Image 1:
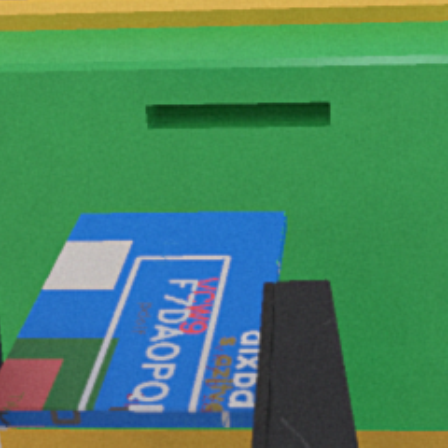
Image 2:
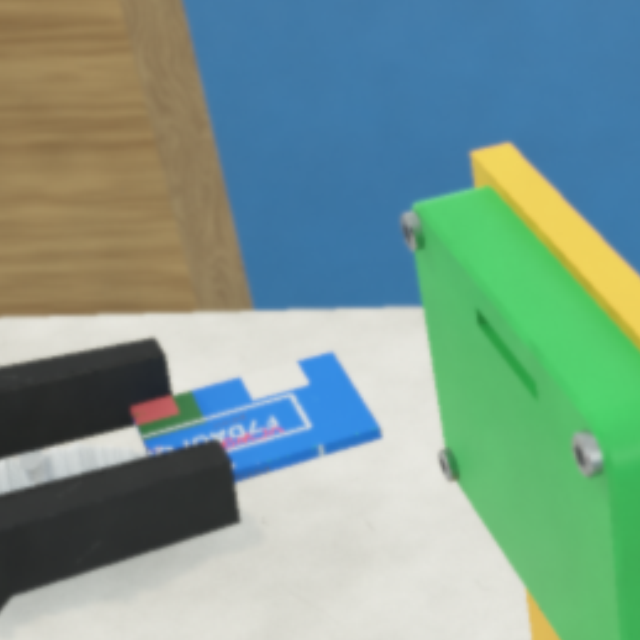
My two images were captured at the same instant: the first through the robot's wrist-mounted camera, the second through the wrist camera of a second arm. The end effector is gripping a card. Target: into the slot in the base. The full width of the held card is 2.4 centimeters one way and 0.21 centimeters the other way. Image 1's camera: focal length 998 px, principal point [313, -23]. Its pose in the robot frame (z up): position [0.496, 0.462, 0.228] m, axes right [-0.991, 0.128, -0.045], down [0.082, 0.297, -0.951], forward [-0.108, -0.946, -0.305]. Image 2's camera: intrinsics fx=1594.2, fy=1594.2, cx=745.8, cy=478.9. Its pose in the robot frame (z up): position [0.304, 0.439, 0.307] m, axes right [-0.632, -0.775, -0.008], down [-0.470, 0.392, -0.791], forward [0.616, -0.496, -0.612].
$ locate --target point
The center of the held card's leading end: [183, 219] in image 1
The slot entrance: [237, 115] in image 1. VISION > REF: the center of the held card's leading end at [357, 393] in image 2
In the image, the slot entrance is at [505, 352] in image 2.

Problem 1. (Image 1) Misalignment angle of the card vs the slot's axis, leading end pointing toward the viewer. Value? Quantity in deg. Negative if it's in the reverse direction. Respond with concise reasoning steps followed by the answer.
Leading end at [183, 219]
30 mm back along its center line: [123, 402]
If it were straight, that would be at [123, 402]
The difference has a component of 0.2 px toward the viewer
At about 9.17 px/mm, that's 0.2 / 9.17 = 0.0 mm
Its tail end leans asin(0.0 / 30) = 0° that way
Answer: 0
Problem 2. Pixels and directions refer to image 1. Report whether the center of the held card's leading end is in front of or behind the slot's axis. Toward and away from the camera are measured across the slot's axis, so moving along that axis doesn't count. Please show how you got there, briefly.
Image 1: leading end at [183, 219], slot at [237, 115]
Image 2: leading end at [357, 393], slot at [505, 352]
Let g be the gap along the axis, d the offset away from image 1's camera, and s the offset to the right in image 1
s ≈ -2.6 mm
In image 1 it looks 13.2 mm out along the axis: 0.45 g + 0.89 d + 0.02 s = 13.2
In image 2 it looks 23.7 mm out along the axis: 0.97 g + 0.21 d - 0.15 s = 23.7
Solving: g = 23.4 mm, d = 3.1 mm
Answer: behind
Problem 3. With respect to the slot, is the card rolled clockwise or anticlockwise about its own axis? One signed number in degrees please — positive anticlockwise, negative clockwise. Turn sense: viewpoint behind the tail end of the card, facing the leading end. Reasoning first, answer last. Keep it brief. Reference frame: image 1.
Across its leading end, its midline runs from [82, 220] to [286, 218]
Matched to the slot, that would run from [82, 220] to [286, 218]
So it's rolled about 0°
Answer: 0
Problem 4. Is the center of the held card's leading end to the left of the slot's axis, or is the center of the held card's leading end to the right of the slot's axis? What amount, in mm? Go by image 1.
left, 2.6 mm
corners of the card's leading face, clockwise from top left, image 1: [81, 212], [285, 210], [286, 226], [83, 228]
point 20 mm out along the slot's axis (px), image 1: [216, 189]
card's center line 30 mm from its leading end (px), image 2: [161, 449]
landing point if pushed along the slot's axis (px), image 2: [498, 352]
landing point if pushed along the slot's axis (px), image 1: [214, 128]
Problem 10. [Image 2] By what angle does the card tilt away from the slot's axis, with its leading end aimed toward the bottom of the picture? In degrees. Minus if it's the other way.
0
